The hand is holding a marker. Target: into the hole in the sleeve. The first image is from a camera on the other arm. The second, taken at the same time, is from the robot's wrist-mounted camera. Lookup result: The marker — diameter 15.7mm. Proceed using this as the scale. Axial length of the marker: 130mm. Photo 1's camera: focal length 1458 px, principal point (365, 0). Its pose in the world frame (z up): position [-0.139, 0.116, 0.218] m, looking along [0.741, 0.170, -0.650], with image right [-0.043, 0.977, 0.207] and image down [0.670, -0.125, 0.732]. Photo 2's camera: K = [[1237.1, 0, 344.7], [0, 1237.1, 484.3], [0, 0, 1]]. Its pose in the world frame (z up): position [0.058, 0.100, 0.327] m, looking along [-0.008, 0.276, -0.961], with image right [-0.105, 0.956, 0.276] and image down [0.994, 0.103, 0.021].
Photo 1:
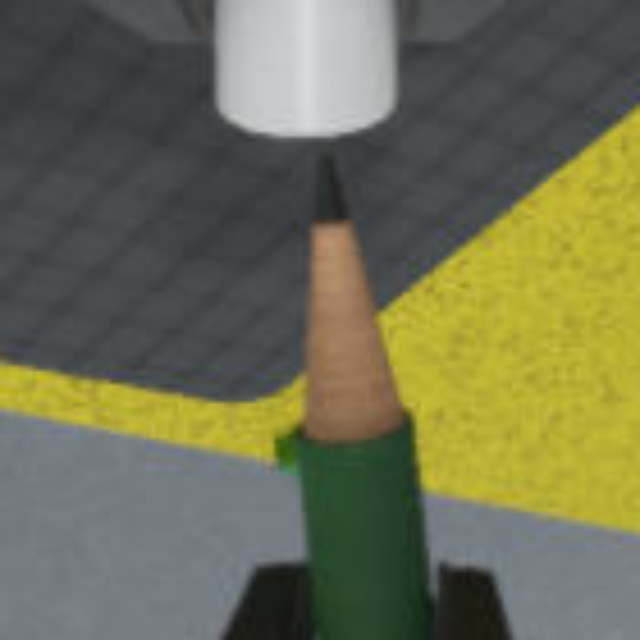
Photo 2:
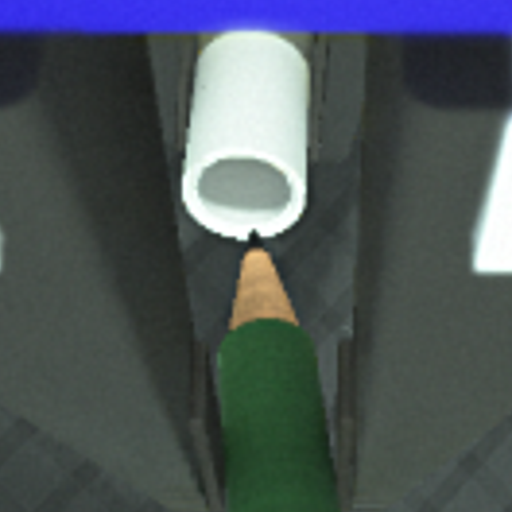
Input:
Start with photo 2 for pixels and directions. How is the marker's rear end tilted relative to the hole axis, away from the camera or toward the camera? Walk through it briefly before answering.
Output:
Leading end at (253, 232)
50 mm back along its center line: (273, 419)
If it were straight, that would be at (236, 468)
The difference has a component of 42.3 px toward the camera
At about 3.6 px/mm, that's 42.3 / 3.6 = 11.7 mm
Its rear end leans asin(11.7 / 50) = 14° that way, so its leading end points away from the camera
Answer: Toward
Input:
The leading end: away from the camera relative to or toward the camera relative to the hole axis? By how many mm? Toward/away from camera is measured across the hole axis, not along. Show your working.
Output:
Photo 2: leading end at (253, 232), hole at (243, 197)
Photo 1: leading end at (325, 154), hole at (306, 104)
Let g be the gap along the axis, d the offset away from photo 2's camera, and s the offset to the right in photo 2
s ≈ 2.3 mm
In photo 2 it looks 5.9 mm out along the axis: 0.71 g + 0.7 d = 5.9
In photo 1 it looks 6.4 mm out along the axis: 0.94 g - 0.35 d + 0.01 s = 6.4
Solving: g = 7.2 mm, d = 1.1 mm
Answer: Away, 1.1 mm
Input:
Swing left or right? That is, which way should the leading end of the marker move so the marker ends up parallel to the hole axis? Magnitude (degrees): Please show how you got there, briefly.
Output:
Leading end at (253, 232)
50 mm back along its center line: (273, 419)
If it were straight, that would be at (236, 468)
The difference has a component of 32.7 px right
At about 6.53 px/mm, that's 32.7 / 6.53 = 5.0 mm
Its rear end leans asin(5.0 / 50) = 6° that way, so its leading end points left
Answer: Right, 6°
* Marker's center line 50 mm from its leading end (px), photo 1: (366, 534)
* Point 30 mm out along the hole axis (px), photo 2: (232, 327)
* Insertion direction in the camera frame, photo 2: [0.02, -0.85, 0.53]
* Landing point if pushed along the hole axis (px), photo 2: (255, 202)
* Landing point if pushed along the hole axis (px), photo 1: (324, 101)
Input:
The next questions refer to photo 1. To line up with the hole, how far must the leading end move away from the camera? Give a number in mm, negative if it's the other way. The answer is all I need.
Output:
-1.1
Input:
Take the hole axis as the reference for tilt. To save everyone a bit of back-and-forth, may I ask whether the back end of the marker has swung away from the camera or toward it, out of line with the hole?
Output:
Toward
